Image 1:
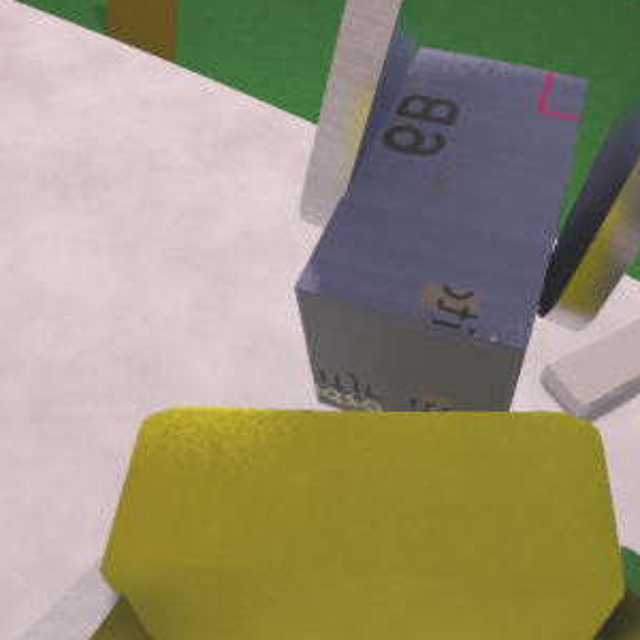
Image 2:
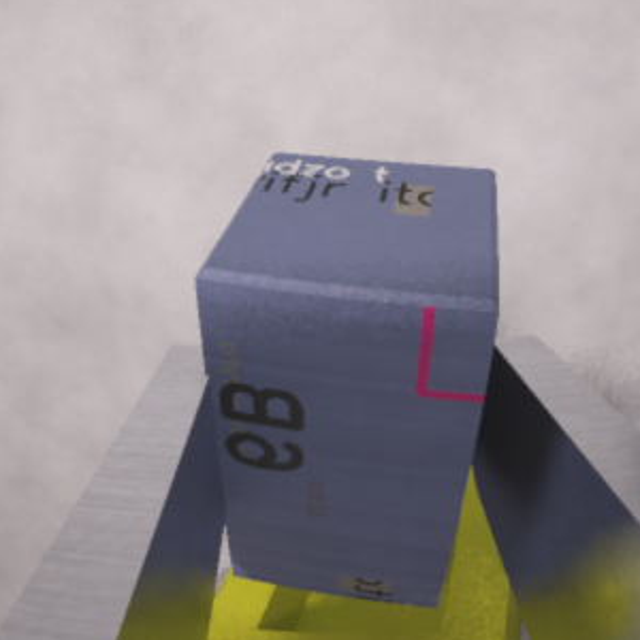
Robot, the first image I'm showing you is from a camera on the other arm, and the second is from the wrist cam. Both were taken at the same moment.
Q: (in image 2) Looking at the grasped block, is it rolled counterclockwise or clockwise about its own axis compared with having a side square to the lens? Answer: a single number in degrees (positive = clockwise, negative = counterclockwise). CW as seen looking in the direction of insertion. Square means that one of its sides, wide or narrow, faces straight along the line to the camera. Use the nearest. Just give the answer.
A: 7.5
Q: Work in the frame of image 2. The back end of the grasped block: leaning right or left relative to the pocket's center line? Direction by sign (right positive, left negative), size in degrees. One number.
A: 12.3
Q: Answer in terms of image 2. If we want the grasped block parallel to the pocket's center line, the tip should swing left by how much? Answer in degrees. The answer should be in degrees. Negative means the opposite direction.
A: -12.3
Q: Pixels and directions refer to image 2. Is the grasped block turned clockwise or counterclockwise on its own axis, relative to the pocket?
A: counterclockwise
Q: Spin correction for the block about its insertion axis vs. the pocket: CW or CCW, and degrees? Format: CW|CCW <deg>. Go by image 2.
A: CW 1.6
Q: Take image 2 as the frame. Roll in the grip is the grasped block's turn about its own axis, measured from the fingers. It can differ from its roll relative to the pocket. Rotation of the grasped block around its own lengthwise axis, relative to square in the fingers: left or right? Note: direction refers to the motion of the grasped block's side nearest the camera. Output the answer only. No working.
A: left
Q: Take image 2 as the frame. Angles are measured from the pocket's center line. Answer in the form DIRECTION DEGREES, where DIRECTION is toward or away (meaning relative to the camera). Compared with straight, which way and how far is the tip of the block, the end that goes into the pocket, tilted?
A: away 15.8
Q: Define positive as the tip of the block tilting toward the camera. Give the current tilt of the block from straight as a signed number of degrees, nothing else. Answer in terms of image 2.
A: -15.8
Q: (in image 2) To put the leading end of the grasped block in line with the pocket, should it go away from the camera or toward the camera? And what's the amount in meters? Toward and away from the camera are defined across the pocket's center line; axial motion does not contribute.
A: away, 0.0038 m
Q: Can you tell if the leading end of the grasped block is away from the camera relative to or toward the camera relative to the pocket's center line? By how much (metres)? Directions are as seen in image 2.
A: toward, 0.0038 m
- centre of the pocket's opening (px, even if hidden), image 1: [382, 499]
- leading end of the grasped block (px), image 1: [403, 384]
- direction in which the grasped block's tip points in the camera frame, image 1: [-0.38, 0.75, -0.54]
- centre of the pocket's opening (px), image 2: [365, 568]
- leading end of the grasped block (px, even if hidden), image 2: [351, 521]
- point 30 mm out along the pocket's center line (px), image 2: [307, 400]
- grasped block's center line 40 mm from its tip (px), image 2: [364, 265]
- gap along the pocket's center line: 0.0126 m
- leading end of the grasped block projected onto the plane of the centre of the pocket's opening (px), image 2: [374, 584]
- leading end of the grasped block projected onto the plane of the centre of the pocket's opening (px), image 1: [401, 483]
